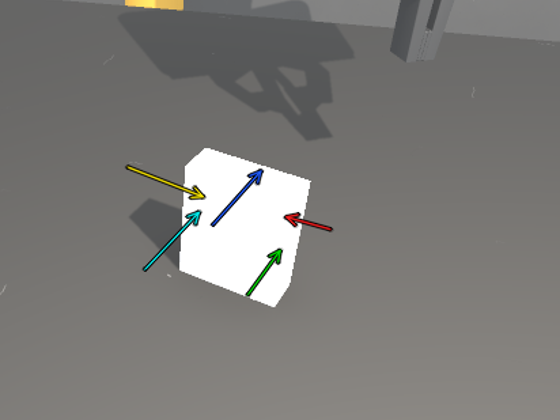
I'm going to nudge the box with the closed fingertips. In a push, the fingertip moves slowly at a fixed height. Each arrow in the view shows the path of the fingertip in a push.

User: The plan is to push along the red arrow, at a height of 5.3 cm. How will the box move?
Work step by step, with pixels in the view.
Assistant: The push goes from (330, 229) to (286, 217).
In the view, it goes mostly left.
The center of mass is at (240, 228). Projected to the push's height, it's at (243, 204).
The push's line passes through the center of mass.
Pushing left, through the center of mass, slides it with almost no turn.
Answer: It slides along with almost no turn.
